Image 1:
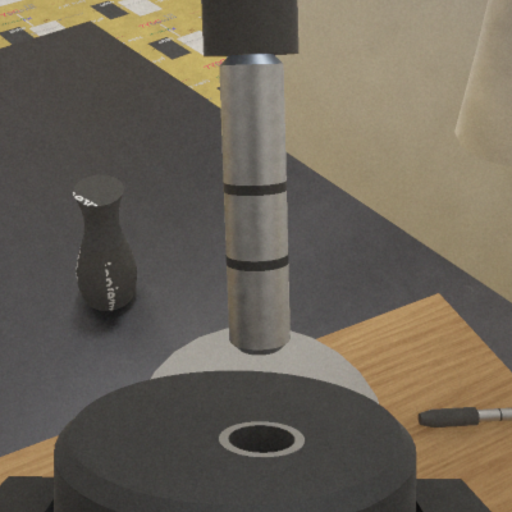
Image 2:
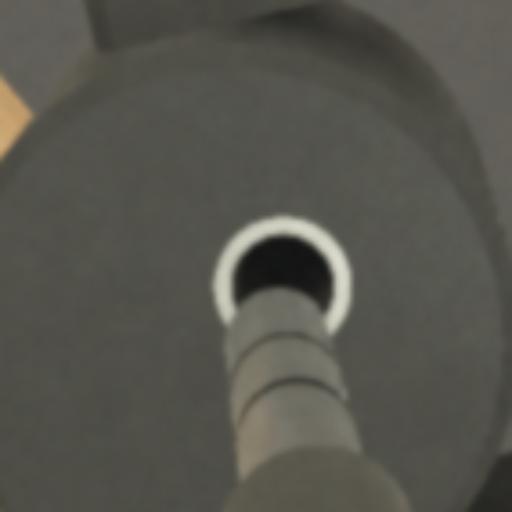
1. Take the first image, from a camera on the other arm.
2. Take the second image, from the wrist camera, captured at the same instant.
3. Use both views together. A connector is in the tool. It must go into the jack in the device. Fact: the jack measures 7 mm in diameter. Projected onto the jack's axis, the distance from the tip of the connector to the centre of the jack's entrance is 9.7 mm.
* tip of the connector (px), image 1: (260, 347)
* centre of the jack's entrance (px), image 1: (261, 438)
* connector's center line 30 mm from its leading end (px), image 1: (251, 55)
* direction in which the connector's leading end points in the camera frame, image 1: [0.03, 0.99, 0.14]
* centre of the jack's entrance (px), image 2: (282, 286)
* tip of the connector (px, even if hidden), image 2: (276, 335)
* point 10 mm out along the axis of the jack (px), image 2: (277, 332)
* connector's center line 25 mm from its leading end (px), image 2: (307, 501)
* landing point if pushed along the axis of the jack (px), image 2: (281, 290)
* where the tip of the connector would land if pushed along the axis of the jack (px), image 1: (259, 438)
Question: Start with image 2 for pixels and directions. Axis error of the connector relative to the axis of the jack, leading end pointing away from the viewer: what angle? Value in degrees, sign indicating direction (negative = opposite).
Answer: -0.4
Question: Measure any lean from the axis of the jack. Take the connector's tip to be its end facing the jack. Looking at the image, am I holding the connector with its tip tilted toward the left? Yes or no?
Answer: Yes
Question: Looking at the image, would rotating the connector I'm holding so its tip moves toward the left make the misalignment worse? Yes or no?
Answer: Yes
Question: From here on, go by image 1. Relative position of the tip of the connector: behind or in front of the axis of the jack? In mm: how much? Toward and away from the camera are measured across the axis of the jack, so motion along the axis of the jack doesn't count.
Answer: behind, 0.2 mm
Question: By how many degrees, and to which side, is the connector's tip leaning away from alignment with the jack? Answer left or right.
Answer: 2.2 degrees, right
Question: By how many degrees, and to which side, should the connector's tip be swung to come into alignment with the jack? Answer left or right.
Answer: 2.2 degrees, left
